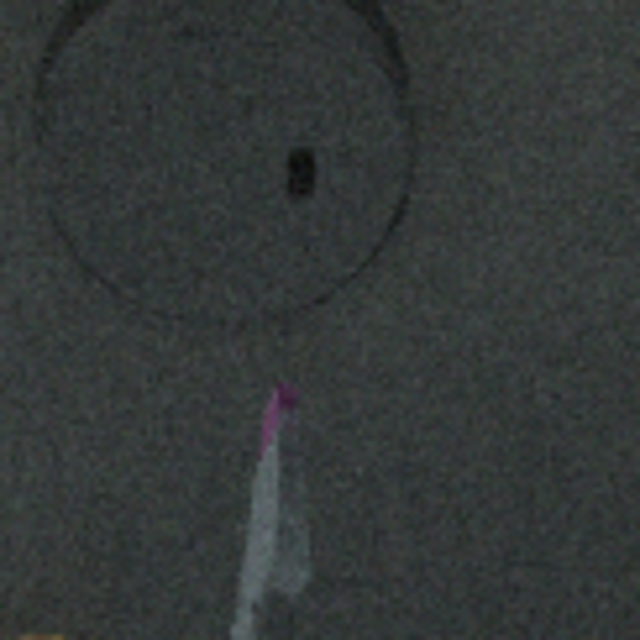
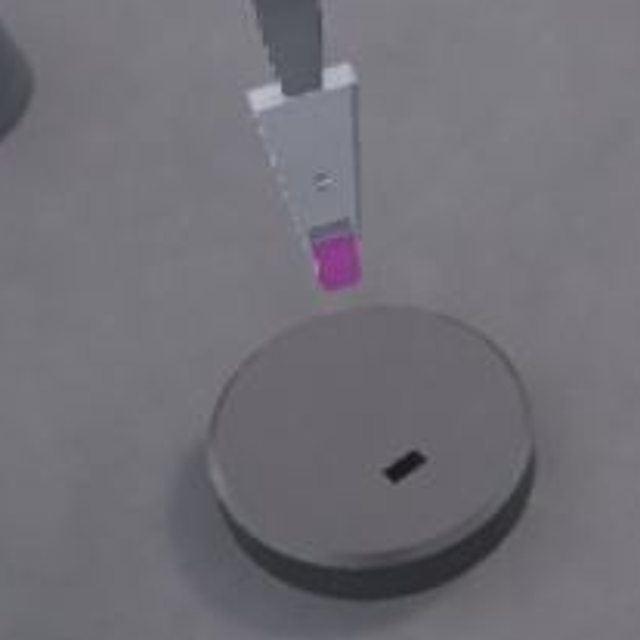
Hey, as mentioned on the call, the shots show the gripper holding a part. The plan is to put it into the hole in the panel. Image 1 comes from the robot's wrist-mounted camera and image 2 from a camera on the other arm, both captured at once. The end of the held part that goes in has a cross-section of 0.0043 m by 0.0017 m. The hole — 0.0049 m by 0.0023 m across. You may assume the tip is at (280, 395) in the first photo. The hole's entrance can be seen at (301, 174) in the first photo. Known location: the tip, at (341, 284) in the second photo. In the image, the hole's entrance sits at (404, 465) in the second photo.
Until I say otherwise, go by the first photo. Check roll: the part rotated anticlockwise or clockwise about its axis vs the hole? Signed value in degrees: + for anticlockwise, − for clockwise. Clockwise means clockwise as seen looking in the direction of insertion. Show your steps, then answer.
Across its tip, its midline runs from (274, 393) to (286, 397)
Matched to the hole, that would run from (273, 395) to (286, 395)
So it's rolled about 21° clockwise
Final answer: -21
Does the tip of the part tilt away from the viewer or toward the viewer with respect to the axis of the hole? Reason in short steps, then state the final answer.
If it were straight, the part would be seen about 40° from end-on
It's seen about 39° from end-on
Its tail end leans 40 - 39 = 1° toward the viewer, so its tip points away from the viewer
Final answer: away
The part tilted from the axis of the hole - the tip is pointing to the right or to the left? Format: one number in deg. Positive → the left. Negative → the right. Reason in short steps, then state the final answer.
Tip at (280, 395)
20 mm back along its center line: (273, 556)
If it were straight, that would be at (290, 559)
The difference has a component of 16.6 px to the left
At about 12.28 px/mm, that's 16.6 / 12.28 = 1.4 mm
Its tail end leans asin(1.4 / 20) = 4° that way, so its tip points to the right
Final answer: -4
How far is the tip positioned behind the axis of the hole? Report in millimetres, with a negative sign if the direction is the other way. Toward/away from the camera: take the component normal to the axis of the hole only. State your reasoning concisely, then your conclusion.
The first photo: tip at (280, 395), hole at (301, 174)
The second photo: tip at (341, 284), hole at (404, 465)
Let g be the gap along the axis, d the offset away from the first photo's camera, and s the offset to the right in the first photo
s ≈ -3.4 mm
In the first photo it looks 17.6 mm out along the axis: 0.54 g + 0.84 d + 0.02 s = 17.6
In the second photo it looks 19.1 mm out along the axis: 0.6 g - 0.46 d - 0.66 s = 19.1
Solving: g = 29.6 mm, d = 2.0 mm
Final answer: 2.0
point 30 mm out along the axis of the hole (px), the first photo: (318, 378)
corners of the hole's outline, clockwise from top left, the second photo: (381, 471), (415, 447), (428, 460), (394, 484)
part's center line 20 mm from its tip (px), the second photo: (311, 134)
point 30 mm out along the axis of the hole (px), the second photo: (376, 289)
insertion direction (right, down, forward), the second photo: [0.07, 0.63, 0.77]
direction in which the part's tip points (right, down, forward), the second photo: [0.10, 0.68, 0.72]
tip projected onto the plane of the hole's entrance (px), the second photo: (372, 458)
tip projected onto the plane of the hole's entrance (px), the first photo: (268, 194)
